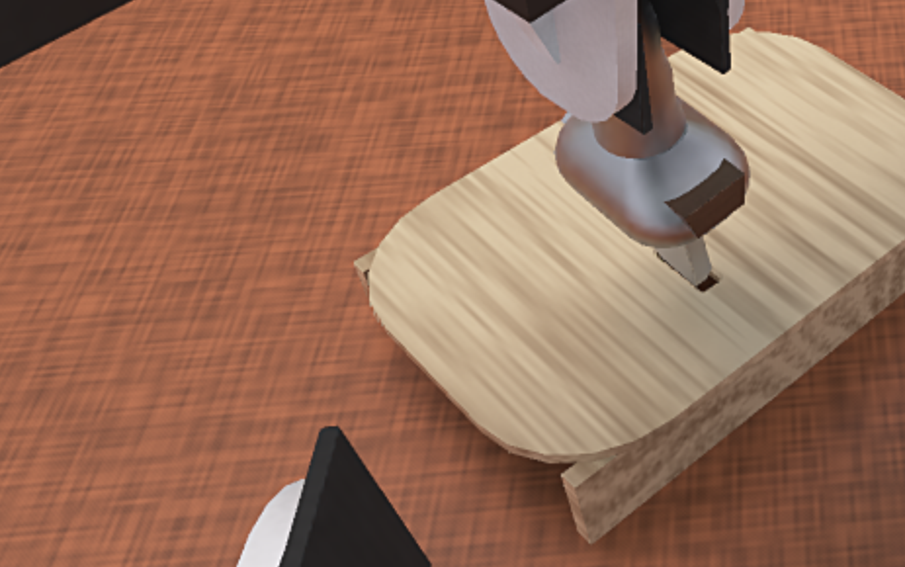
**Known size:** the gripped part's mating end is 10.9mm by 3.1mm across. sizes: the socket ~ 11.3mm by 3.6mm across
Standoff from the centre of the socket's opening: 5.5 mm
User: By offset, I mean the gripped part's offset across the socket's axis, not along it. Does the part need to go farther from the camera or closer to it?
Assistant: Farther from the camera, by 5.7 mm.
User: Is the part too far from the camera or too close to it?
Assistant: Too close to the camera, by 5.7 mm.
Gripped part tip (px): (684, 267)
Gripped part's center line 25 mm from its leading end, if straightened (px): (662, 138)
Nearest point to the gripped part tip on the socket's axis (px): (683, 238)
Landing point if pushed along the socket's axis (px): (689, 293)
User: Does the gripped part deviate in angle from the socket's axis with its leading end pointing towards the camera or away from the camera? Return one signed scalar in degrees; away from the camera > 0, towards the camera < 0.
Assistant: 3
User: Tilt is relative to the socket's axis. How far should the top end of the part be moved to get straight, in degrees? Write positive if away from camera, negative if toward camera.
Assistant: +3°
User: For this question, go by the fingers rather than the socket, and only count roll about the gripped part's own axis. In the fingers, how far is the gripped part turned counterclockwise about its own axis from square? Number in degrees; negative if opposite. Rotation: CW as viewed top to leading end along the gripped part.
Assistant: -8
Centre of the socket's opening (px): (687, 264)
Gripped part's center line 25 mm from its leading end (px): (647, 148)
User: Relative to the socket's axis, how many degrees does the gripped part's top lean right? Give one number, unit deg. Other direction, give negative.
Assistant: -5
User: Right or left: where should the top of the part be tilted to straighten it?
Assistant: right
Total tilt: 6°
